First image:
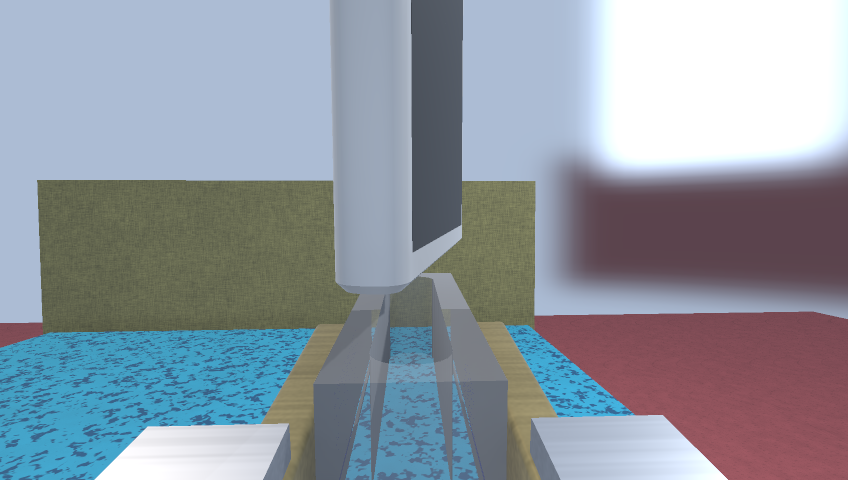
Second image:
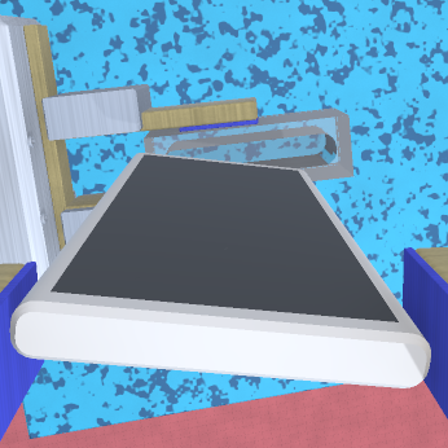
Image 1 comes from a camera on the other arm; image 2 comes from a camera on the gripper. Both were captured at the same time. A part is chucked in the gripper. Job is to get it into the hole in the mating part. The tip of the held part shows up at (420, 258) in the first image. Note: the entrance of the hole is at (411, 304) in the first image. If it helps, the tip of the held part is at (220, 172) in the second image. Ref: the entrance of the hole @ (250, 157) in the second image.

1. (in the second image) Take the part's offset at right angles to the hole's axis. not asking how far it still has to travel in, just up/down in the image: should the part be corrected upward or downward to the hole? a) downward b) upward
b

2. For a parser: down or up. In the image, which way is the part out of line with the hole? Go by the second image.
down

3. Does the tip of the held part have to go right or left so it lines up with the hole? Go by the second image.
Right

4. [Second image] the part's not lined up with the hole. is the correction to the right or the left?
to the right

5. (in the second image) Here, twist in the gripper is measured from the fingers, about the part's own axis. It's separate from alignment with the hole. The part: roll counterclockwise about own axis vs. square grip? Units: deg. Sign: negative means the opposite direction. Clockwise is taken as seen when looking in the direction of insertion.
-8

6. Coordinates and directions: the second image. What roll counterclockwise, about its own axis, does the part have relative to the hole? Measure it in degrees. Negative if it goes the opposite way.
-13
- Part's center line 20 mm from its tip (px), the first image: (420, 159)
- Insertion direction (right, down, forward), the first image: [0.00, 1.00, 0.10]
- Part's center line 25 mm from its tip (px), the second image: (220, 187)
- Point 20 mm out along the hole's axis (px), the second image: (253, 167)
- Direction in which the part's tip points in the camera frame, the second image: [-0.05, -0.15, 0.99]
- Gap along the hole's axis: 1.30 cm
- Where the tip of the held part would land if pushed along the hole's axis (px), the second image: (220, 165)
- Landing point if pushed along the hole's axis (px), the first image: (420, 320)

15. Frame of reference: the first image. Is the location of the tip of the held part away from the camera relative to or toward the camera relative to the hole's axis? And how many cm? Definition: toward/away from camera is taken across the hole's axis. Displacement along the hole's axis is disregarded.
1.30 cm toward
